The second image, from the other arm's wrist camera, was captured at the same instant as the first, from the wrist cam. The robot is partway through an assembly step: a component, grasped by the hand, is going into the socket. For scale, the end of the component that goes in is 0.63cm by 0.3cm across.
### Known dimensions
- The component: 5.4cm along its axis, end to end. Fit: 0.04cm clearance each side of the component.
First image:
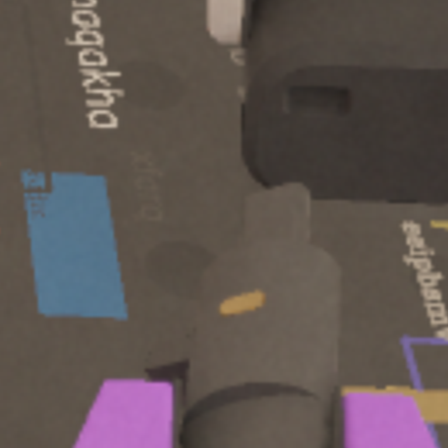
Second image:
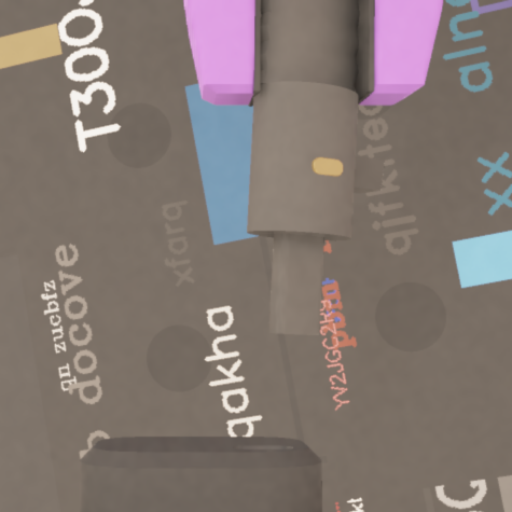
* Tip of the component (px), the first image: [277, 199]
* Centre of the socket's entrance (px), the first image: [317, 101]
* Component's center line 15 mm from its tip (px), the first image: [267, 309]
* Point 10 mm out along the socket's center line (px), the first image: [318, 169]
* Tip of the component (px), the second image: [294, 334]
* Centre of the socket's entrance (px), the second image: [263, 447]
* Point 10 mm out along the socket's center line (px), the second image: [262, 362]
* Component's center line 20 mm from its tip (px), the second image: [302, 168]
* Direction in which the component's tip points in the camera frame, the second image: [-0.06, 1.00, -0.04]
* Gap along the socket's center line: 13.4 mm
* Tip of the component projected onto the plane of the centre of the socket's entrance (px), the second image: [295, 446]
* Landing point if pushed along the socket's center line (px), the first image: [277, 107]

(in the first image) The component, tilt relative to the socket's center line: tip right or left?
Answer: Right

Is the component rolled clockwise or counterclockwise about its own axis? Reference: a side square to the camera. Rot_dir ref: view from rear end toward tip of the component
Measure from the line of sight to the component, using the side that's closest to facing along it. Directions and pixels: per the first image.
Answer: Counterclockwise

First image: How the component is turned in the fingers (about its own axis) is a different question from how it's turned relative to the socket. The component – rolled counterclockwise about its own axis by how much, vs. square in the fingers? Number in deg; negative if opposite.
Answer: +26

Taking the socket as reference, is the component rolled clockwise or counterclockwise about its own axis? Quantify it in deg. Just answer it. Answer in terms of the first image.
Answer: 26° counterclockwise

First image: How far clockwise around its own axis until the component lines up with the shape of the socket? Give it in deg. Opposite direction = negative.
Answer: +26

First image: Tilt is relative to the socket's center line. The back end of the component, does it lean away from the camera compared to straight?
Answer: No

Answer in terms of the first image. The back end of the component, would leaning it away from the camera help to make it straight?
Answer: Yes
